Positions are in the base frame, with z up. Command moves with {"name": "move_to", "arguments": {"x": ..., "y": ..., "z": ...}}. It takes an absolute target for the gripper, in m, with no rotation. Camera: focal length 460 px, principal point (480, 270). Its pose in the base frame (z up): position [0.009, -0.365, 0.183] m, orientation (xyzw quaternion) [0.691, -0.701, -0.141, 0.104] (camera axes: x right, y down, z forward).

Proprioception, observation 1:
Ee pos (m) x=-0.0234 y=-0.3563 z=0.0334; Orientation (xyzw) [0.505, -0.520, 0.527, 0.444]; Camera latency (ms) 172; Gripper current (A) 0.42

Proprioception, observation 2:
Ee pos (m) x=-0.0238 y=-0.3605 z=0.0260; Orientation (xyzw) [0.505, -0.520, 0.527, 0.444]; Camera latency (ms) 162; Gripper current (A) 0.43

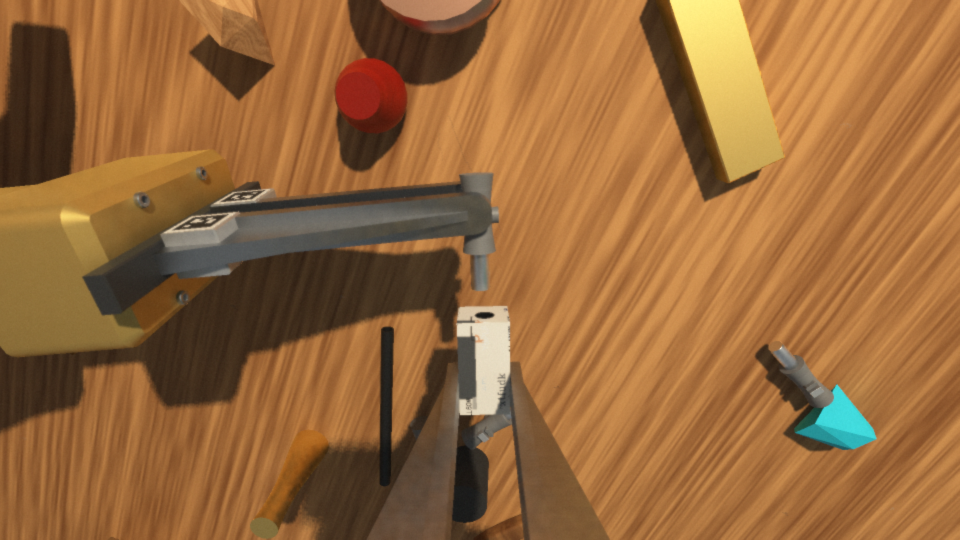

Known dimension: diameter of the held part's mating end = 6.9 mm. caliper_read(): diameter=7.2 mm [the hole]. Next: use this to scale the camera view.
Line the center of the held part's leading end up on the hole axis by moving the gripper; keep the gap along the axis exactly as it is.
{"name": "move_to", "arguments": {"x": -0.0234, "y": -0.3619, "z": 0.0302}}
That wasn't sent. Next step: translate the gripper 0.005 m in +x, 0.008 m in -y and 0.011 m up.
{"name": "move_to", "arguments": {"x": -0.0188, "y": -0.3685, "z": 0.0370}}
